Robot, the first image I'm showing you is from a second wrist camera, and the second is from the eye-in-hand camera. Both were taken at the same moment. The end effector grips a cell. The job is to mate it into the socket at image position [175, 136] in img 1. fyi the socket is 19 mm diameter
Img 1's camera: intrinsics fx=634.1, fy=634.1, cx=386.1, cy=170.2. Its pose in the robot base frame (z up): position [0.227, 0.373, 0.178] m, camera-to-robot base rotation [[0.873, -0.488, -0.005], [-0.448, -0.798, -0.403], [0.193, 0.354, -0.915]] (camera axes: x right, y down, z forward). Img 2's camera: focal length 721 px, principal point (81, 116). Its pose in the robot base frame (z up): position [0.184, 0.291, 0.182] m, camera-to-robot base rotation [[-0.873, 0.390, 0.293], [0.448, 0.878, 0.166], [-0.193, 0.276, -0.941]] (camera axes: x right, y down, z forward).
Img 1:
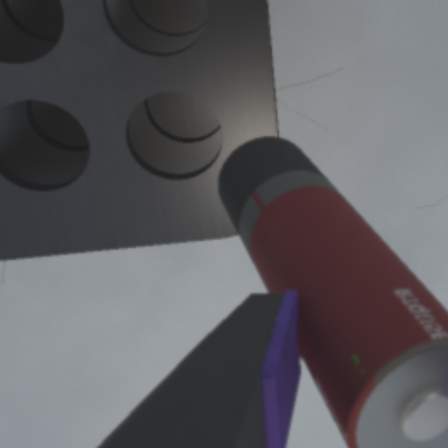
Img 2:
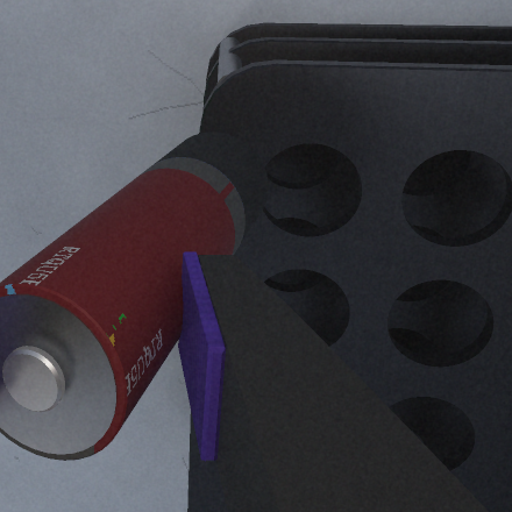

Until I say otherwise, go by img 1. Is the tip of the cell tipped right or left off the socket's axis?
left
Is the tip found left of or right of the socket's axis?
right
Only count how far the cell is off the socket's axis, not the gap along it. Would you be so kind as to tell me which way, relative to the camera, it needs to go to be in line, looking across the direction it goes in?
Toward the camera
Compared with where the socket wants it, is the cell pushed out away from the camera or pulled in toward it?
Pushed out
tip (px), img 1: (264, 180)
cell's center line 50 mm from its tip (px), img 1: (369, 330)
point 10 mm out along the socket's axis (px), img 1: (169, 153)
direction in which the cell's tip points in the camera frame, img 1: [-0.43, -0.38, 0.82]
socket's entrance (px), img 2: (309, 190)
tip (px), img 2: (216, 182)
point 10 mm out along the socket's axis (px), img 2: (315, 212)
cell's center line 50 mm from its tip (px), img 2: (100, 307)
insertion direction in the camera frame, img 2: [0.19, -0.28, 0.94]
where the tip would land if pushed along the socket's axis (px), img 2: (217, 157)
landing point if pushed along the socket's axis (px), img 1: (263, 157)
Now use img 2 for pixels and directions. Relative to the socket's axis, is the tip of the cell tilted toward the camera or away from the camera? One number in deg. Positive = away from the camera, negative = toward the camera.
6
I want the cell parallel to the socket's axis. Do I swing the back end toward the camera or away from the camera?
away
